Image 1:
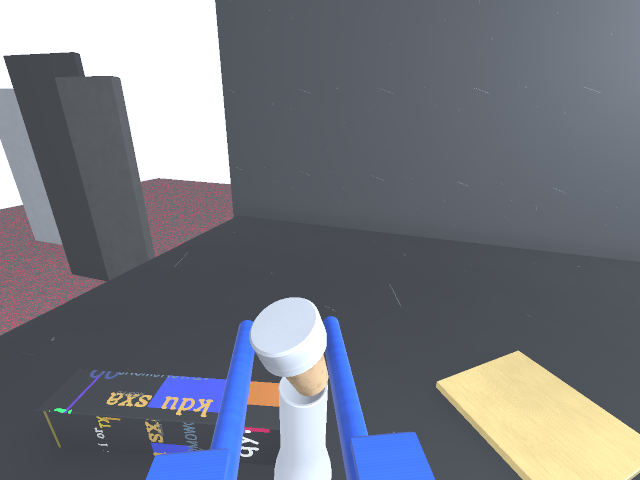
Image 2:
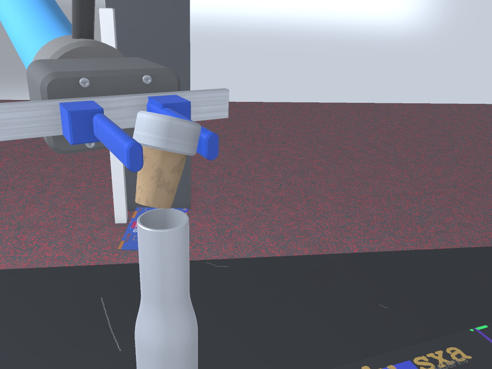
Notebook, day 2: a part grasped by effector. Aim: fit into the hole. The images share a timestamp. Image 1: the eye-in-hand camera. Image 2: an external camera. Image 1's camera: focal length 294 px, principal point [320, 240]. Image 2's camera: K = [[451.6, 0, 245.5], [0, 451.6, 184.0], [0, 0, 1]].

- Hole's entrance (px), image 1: [303, 385]
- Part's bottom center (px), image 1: [311, 378]
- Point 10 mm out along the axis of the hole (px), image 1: [303, 368]
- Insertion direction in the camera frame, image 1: [-0.02, 0.93, 0.36]
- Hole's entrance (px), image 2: [163, 218]
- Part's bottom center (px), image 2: [153, 204]
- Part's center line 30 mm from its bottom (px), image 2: [166, 136]
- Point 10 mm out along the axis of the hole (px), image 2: [162, 197]
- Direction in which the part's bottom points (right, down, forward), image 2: [-0.20, 0.98, 0.06]
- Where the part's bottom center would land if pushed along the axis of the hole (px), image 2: [153, 217]
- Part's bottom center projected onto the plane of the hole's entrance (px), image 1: [311, 389]
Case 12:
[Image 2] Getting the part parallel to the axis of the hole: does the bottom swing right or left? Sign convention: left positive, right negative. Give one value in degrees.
-12.8
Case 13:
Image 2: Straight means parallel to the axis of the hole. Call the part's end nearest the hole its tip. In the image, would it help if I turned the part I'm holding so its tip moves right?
Yes
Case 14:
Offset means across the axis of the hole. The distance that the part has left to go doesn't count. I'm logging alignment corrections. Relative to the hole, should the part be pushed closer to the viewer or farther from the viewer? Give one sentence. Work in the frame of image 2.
It should be pushed closer to the viewer.
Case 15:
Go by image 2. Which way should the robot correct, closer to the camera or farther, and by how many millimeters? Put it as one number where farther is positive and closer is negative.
-1.3 mm
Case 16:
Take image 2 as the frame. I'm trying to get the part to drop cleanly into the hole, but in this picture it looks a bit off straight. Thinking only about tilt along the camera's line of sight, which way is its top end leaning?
Away from the camera
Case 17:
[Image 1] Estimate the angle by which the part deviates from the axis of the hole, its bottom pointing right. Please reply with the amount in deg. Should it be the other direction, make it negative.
+16.8
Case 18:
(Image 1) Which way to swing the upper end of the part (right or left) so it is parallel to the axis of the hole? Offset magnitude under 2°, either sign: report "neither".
Right
